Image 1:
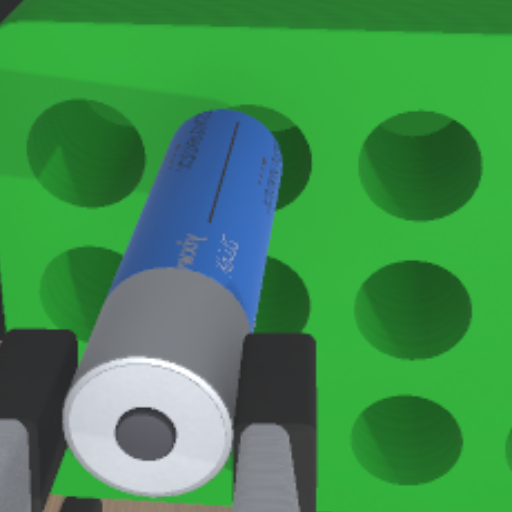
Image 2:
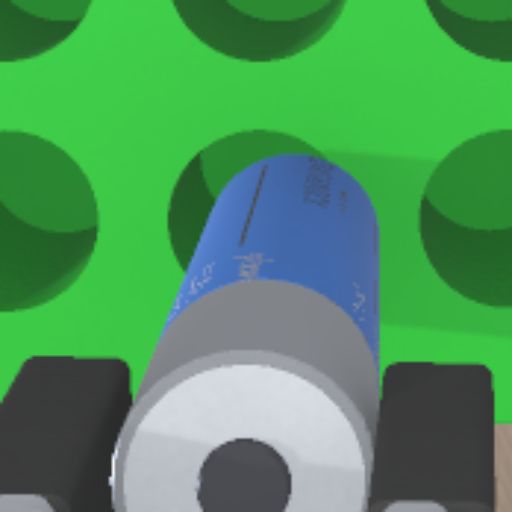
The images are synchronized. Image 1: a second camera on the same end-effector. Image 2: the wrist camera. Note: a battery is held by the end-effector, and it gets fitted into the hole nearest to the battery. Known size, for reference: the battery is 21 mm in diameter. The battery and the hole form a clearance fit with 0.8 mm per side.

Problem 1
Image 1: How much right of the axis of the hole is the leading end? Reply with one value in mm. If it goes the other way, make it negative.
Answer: -4.6

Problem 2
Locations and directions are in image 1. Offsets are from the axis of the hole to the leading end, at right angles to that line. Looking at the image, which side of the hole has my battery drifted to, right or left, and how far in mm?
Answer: Left, 4.6 mm
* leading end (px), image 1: (225, 161)
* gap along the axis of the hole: 3.2 mm

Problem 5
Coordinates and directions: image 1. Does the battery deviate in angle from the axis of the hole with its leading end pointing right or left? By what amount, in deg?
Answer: 0.0°

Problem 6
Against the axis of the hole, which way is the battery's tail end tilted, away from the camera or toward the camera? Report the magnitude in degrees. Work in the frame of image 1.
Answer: 0.0°
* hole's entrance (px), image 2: (259, 220)
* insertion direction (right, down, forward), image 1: [0.08, -0.34, 0.94]
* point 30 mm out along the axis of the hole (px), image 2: (237, 295)
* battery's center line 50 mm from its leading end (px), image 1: (176, 328)
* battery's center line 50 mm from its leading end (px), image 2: (263, 388)
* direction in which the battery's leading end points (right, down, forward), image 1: [0.08, -0.34, 0.94]
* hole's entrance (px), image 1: (251, 160)
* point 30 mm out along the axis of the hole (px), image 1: (230, 247)
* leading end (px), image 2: (293, 238)
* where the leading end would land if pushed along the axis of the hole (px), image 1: (227, 153)
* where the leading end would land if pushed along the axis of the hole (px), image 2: (295, 230)

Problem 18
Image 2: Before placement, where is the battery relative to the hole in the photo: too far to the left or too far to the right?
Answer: It's too far to the right.

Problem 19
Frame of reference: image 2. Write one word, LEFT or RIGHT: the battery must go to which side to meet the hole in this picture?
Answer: LEFT
